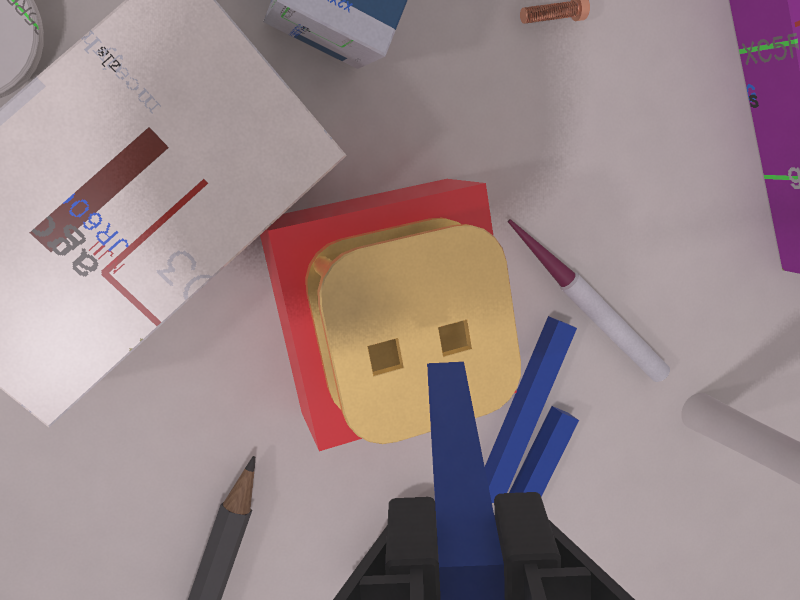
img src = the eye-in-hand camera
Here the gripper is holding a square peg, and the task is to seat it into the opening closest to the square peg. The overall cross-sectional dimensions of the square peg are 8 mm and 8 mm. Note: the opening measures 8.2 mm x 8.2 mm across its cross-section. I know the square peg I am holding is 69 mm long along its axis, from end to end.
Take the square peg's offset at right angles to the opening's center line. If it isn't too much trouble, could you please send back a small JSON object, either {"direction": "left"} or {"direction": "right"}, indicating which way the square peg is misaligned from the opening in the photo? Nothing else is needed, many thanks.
{"direction": "right"}
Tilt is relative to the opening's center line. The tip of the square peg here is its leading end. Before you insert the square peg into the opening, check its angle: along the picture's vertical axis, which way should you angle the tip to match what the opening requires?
Down
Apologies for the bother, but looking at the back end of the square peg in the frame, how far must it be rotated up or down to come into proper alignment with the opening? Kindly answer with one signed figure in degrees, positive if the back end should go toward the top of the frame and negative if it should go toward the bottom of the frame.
+4°
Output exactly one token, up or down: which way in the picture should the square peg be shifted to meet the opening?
down
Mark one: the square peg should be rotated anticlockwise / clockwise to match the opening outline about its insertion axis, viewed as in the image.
anticlockwise
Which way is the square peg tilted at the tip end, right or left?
Right
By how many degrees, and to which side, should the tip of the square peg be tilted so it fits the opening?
17° to the left
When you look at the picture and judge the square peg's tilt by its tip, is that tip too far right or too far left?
The tip is too far right.
